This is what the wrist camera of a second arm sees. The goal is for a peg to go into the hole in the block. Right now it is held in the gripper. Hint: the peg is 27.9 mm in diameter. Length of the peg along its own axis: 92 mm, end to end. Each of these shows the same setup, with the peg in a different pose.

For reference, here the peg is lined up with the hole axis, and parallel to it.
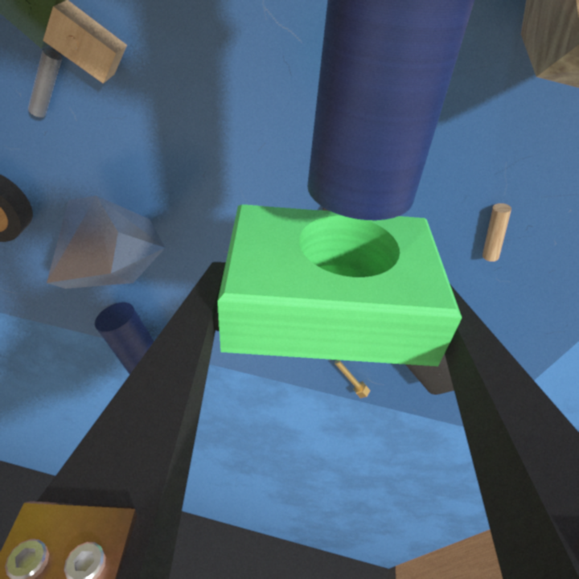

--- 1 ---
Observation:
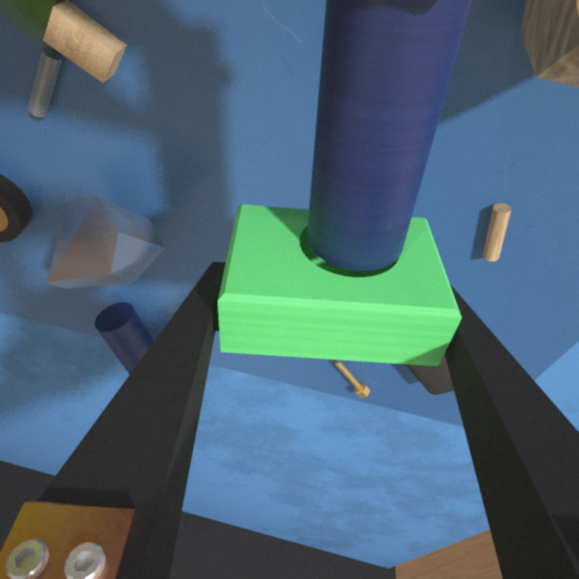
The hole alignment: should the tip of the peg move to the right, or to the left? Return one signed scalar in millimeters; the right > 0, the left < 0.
-1
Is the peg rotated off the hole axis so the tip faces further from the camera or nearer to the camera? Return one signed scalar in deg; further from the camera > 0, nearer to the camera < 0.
1
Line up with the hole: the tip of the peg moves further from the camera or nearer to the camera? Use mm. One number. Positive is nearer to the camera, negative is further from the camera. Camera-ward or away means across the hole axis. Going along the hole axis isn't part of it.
2

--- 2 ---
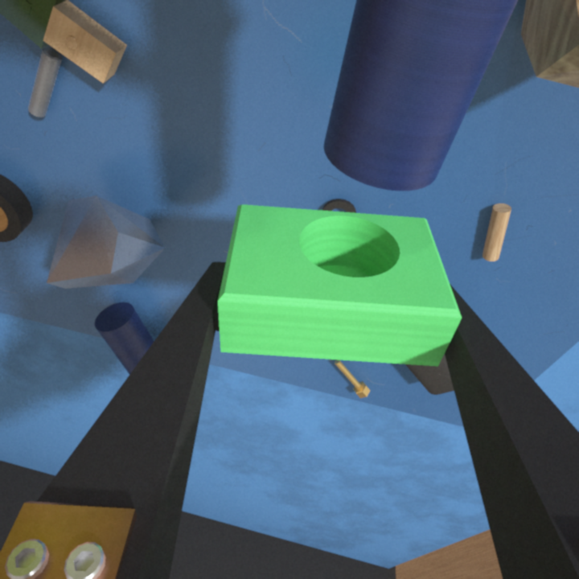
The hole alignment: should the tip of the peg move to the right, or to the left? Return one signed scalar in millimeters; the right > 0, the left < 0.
-3
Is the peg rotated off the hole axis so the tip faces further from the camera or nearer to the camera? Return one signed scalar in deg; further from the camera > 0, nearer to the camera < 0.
3
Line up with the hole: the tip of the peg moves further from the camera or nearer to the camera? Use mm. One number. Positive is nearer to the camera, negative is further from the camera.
-3

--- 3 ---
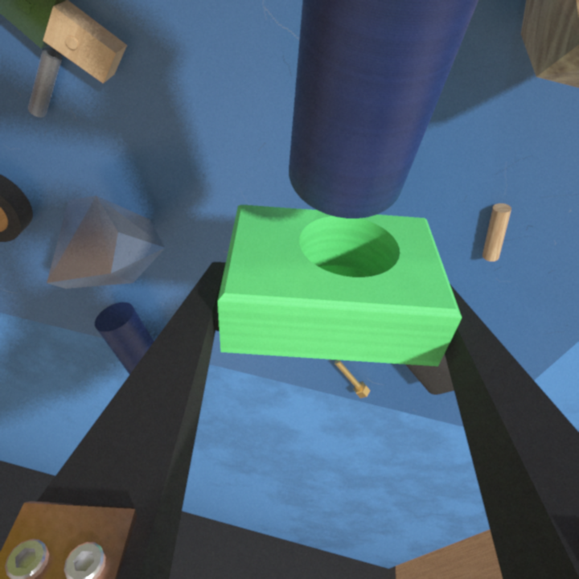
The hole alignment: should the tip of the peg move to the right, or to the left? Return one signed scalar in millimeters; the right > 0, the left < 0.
4
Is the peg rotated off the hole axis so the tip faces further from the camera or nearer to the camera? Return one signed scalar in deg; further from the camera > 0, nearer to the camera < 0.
16
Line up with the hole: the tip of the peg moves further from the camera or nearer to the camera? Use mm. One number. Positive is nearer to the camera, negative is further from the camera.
-6

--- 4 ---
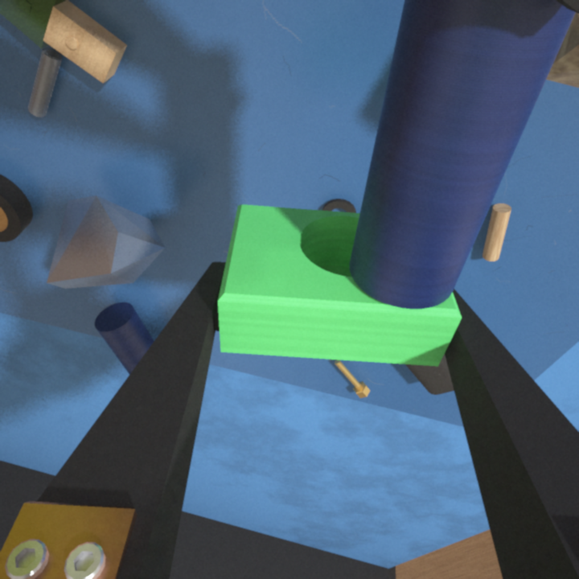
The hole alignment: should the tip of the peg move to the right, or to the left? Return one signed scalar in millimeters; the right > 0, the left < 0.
-16
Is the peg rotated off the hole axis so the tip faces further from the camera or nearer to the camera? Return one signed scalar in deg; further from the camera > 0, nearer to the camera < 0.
0
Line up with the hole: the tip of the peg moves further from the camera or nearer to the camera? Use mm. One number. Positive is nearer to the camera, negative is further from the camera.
-8

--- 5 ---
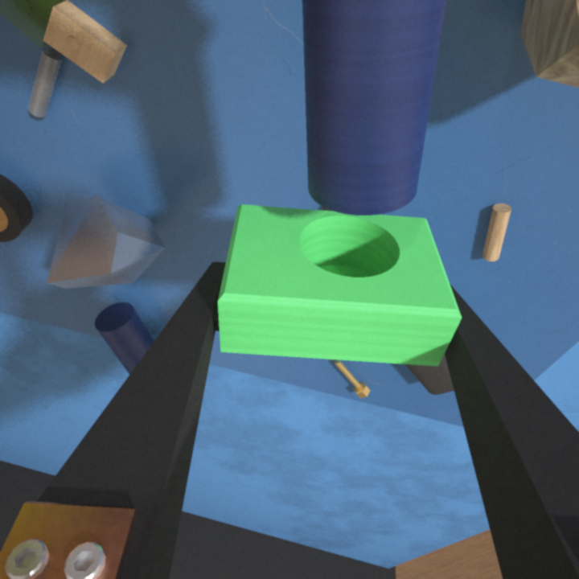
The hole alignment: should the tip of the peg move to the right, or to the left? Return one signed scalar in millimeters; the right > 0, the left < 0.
0
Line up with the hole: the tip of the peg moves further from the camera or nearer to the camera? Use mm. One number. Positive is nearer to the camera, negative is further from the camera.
0

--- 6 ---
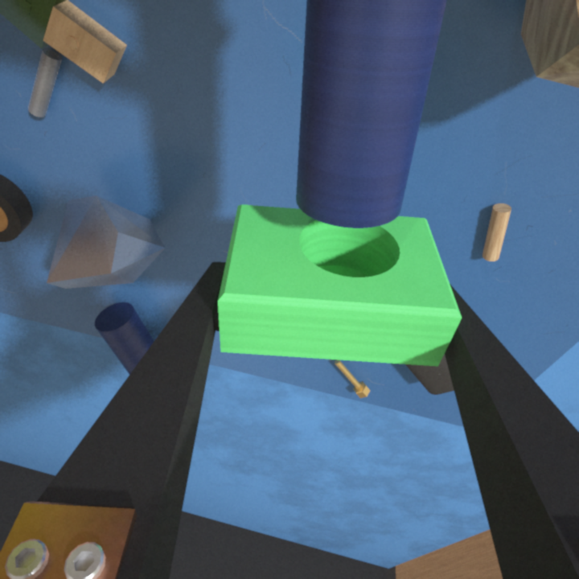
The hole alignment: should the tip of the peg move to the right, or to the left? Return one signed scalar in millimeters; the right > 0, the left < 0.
3
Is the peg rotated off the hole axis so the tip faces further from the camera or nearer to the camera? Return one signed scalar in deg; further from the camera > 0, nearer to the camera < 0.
-4
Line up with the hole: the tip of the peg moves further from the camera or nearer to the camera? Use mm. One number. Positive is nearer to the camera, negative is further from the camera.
-1

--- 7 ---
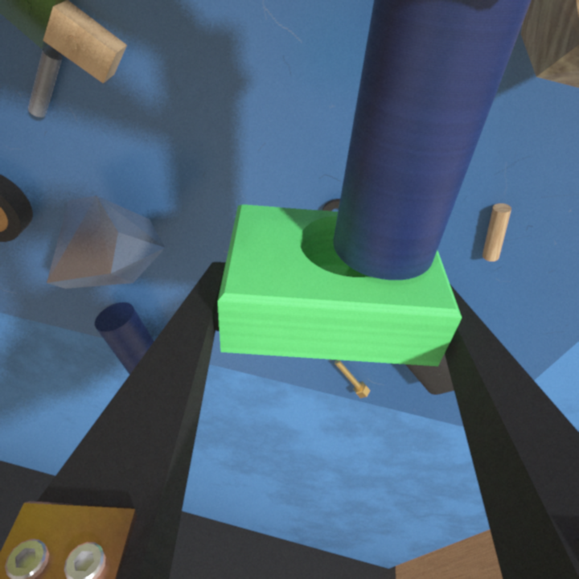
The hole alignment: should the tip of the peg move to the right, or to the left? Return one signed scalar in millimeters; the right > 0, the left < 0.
-9
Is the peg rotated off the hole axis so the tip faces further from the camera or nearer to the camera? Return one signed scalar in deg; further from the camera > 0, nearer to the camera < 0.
0
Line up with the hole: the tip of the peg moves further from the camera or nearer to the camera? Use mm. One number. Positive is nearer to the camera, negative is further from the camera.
-2
